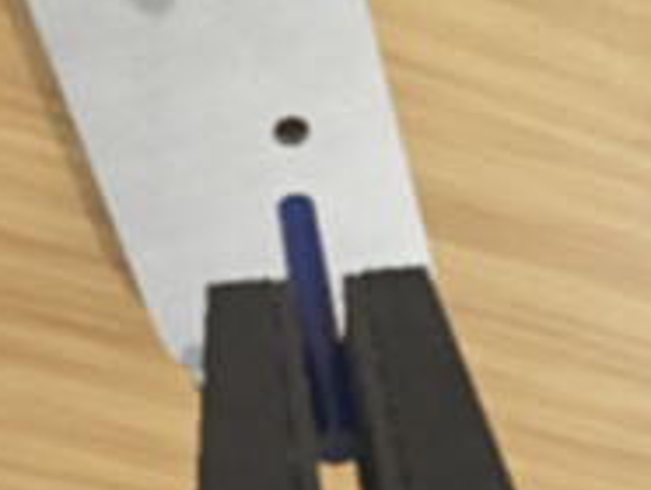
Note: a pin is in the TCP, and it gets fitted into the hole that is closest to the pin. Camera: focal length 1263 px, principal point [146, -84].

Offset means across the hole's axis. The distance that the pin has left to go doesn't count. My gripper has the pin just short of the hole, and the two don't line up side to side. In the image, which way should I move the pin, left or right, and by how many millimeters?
Right, 1 mm

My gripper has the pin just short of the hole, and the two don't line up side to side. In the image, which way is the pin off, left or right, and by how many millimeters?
Left, 1 mm
